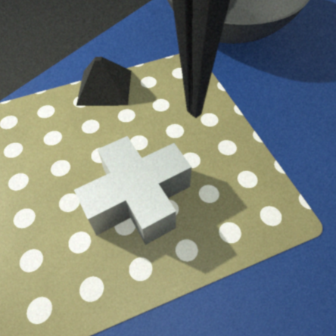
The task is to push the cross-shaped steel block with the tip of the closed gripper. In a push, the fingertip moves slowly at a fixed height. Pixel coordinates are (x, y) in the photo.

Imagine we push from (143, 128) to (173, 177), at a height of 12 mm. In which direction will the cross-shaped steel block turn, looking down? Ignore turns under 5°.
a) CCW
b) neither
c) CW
c
